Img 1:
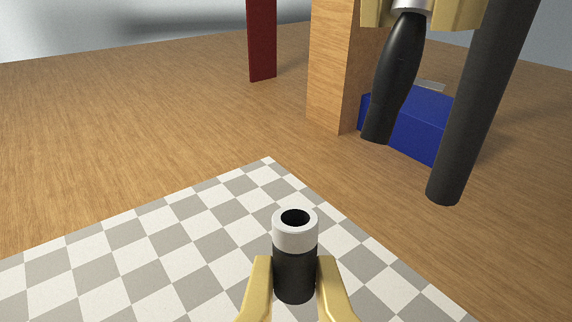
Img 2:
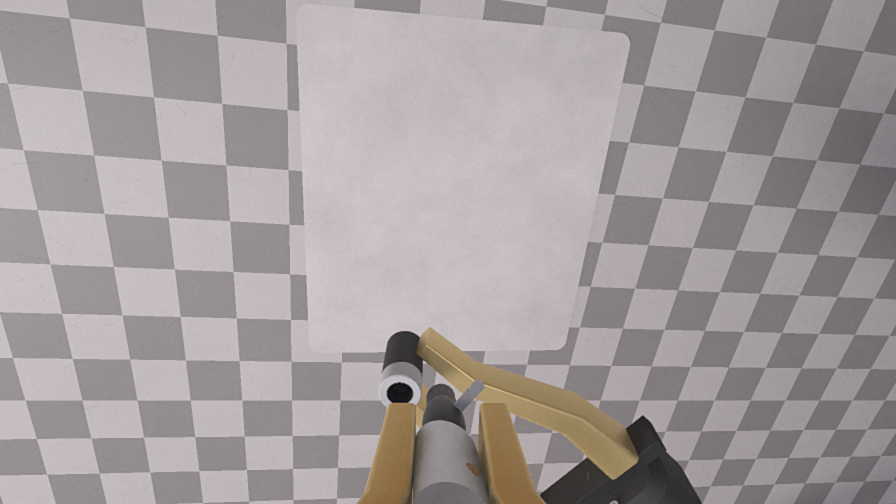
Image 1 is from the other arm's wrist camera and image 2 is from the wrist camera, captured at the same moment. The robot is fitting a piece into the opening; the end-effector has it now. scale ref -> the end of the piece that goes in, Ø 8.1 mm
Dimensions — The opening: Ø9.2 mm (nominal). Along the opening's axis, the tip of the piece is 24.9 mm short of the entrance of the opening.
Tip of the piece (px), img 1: [373, 140]
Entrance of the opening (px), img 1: [295, 217]
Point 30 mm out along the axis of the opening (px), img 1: [296, 125]
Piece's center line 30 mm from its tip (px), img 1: [409, 28]
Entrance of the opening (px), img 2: [399, 393]
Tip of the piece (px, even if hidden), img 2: [440, 397]
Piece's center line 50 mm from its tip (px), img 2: [450, 493]
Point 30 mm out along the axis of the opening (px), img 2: [392, 459]
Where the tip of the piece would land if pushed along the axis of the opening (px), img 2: [440, 350]
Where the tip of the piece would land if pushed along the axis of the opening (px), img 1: [363, 214]
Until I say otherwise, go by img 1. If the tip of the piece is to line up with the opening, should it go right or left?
Left
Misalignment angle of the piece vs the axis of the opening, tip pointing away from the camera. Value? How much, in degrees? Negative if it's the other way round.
-13
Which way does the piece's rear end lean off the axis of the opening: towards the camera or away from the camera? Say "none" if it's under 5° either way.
Away
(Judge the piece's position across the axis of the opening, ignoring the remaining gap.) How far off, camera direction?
5.1 mm too far from the camera.
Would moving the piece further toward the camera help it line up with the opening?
Yes
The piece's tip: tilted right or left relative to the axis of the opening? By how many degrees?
Left, 12°
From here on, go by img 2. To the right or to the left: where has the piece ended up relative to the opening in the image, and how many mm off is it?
To the right, 12.5 mm
